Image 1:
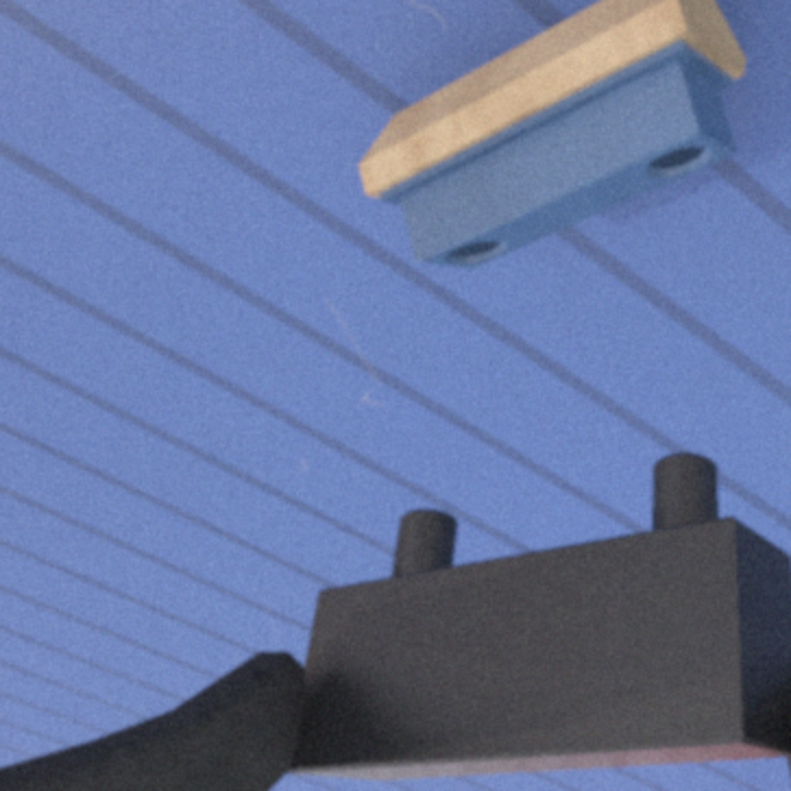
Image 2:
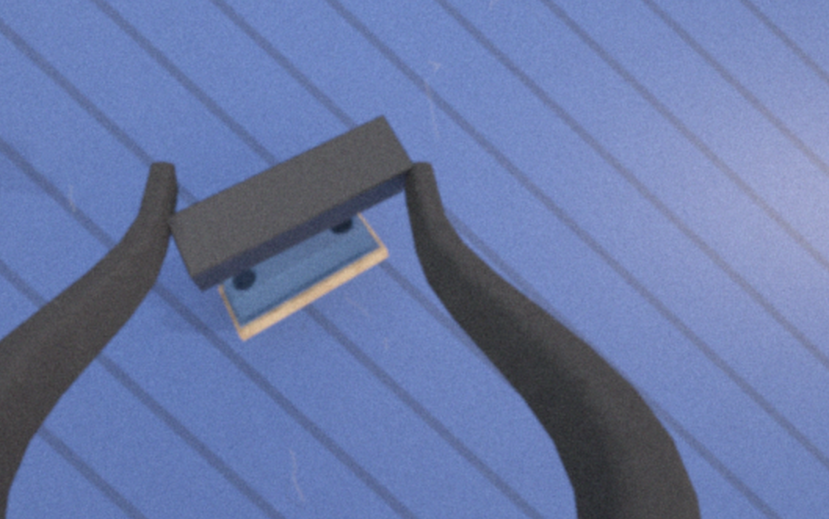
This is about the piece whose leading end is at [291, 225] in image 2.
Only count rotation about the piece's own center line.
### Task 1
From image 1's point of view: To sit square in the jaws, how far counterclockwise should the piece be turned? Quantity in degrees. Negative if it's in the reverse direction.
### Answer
-27
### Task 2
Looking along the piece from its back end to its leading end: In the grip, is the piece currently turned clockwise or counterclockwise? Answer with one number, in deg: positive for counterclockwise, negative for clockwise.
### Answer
+27
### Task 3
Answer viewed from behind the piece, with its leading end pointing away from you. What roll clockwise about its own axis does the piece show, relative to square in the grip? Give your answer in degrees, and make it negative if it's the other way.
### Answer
-27
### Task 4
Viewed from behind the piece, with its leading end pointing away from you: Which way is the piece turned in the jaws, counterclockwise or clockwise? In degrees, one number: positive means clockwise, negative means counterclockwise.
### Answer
-27
